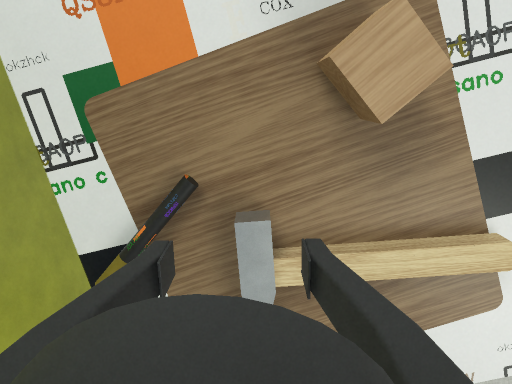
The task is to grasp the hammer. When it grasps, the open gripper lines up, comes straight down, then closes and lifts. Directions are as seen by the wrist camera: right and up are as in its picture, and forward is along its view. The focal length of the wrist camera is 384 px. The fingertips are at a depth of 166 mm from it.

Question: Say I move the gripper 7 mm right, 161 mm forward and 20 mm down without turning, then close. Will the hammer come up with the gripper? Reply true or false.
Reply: false
